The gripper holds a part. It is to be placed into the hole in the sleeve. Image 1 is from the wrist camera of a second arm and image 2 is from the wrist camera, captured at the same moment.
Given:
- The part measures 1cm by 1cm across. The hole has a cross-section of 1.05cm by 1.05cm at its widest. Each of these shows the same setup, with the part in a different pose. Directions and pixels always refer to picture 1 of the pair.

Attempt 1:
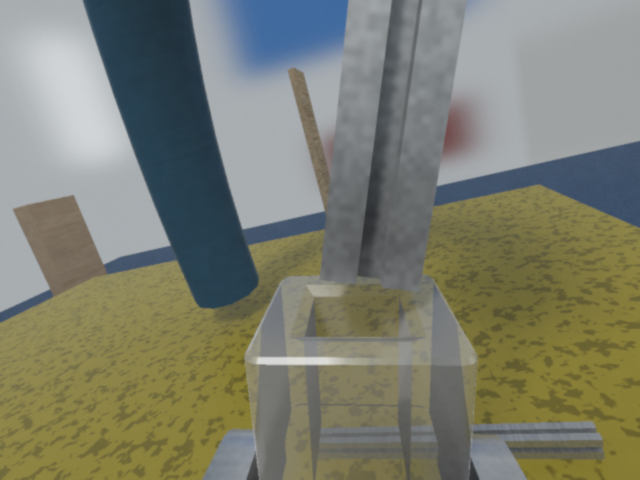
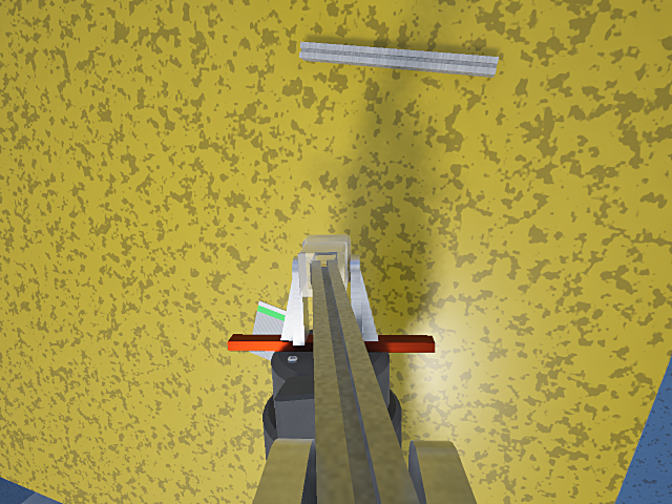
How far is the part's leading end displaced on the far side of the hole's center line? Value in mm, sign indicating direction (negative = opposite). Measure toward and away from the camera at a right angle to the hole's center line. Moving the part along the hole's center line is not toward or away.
2.5

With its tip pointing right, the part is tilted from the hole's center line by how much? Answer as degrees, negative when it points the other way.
-8
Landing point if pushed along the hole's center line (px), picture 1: [367, 297]

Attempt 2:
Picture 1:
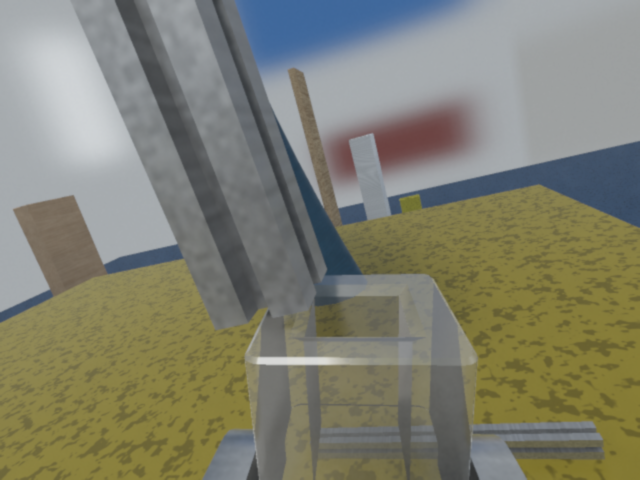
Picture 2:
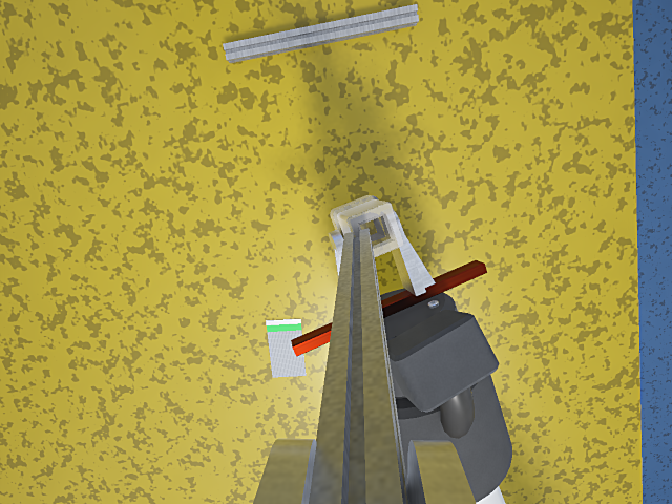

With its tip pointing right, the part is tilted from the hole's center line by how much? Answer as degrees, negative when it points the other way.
15
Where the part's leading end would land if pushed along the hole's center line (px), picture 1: [277, 311]

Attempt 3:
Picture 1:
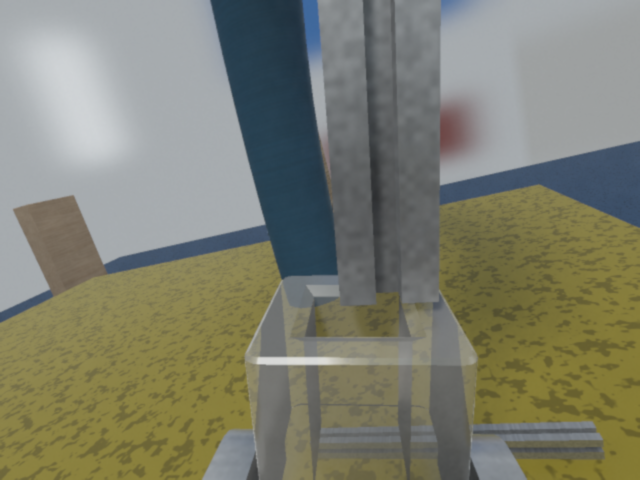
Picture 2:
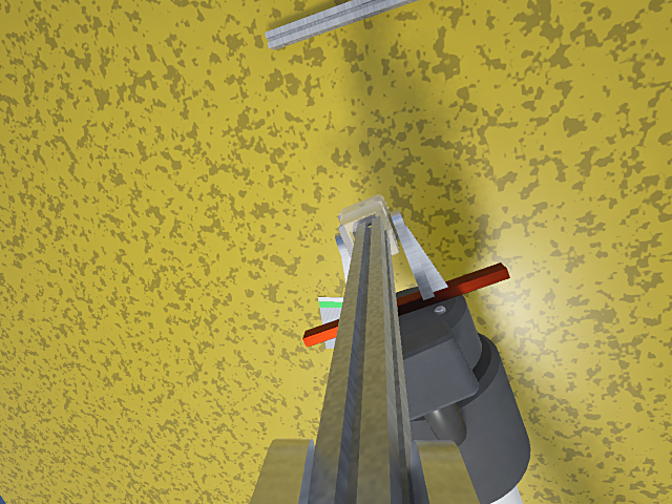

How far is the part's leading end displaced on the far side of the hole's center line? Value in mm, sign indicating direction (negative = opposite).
3.1

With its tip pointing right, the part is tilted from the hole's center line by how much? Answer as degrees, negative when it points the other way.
2
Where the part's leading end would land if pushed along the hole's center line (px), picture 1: [384, 295]

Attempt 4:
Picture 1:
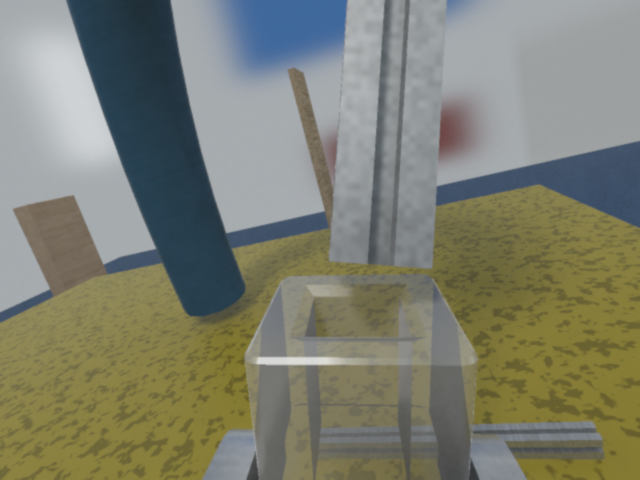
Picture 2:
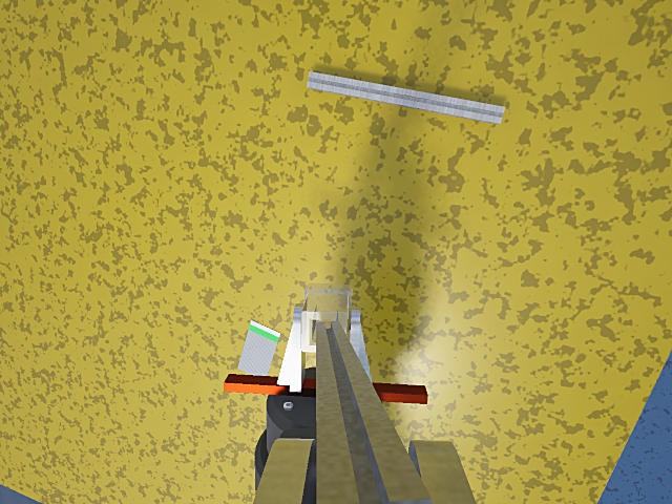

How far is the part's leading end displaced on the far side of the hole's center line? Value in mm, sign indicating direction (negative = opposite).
2.0

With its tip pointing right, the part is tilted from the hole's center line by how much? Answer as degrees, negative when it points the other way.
-5
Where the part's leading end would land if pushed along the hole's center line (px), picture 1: [374, 299]

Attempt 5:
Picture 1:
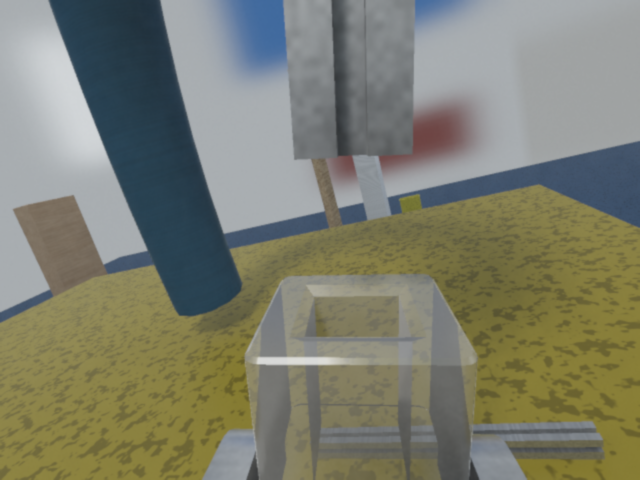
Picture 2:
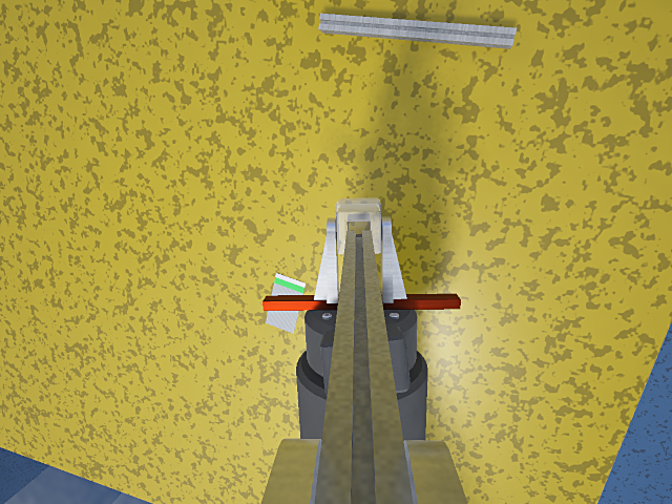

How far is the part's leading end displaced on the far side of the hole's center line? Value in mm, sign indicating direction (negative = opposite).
0.0

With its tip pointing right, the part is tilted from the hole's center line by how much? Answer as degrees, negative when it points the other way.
0
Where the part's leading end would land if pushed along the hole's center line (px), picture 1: [356, 306]
